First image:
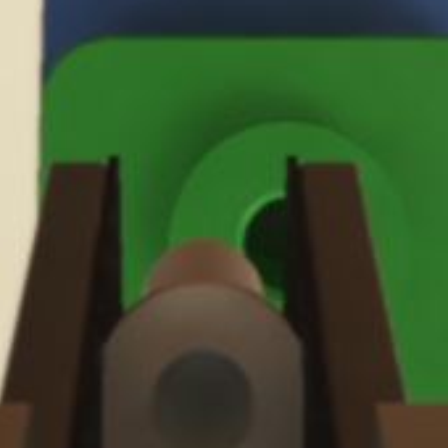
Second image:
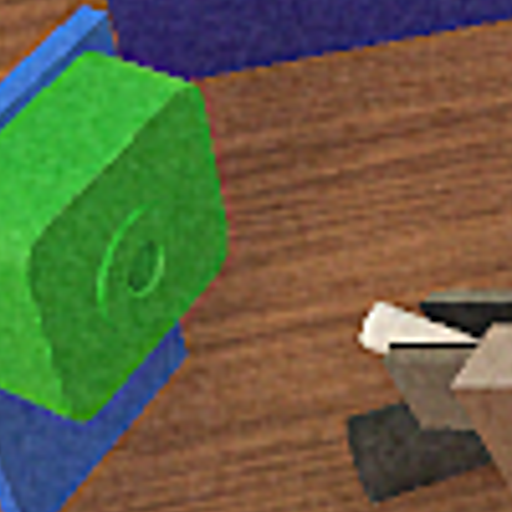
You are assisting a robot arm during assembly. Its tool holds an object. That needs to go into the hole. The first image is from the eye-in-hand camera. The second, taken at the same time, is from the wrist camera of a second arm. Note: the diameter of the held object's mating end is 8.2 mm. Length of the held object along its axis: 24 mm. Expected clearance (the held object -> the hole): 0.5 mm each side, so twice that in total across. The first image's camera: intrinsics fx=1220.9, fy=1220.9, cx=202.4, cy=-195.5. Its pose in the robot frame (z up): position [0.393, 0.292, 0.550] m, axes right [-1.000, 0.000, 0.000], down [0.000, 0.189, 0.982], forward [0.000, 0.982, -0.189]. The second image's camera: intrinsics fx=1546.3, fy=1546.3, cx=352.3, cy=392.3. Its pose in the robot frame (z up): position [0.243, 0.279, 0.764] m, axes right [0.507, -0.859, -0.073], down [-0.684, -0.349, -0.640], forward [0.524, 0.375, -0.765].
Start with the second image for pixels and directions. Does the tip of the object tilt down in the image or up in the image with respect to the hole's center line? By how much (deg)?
0°

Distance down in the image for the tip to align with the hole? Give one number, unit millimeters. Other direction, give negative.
5.2

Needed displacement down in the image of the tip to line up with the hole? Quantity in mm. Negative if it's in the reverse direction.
5.2

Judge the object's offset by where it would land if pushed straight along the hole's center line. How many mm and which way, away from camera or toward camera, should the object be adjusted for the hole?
7.4 mm toward the camera.

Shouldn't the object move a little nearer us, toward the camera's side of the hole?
Yes
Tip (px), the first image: (202, 302)
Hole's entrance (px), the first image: (288, 245)
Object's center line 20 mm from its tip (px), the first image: (202, 383)
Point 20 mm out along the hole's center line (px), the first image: (304, 284)
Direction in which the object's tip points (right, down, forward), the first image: [0.00, 0.19, 0.98]
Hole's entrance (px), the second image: (146, 268)
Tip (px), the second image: (373, 325)
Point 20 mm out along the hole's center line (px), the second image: (240, 305)
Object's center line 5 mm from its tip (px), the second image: (399, 334)
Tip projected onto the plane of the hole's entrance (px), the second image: (176, 249)
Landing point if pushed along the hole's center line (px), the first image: (202, 215)

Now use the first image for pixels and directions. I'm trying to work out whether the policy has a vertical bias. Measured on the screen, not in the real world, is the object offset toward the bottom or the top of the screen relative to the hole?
Top

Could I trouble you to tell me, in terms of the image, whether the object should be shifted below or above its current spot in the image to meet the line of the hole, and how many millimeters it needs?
Below, 2.8 mm
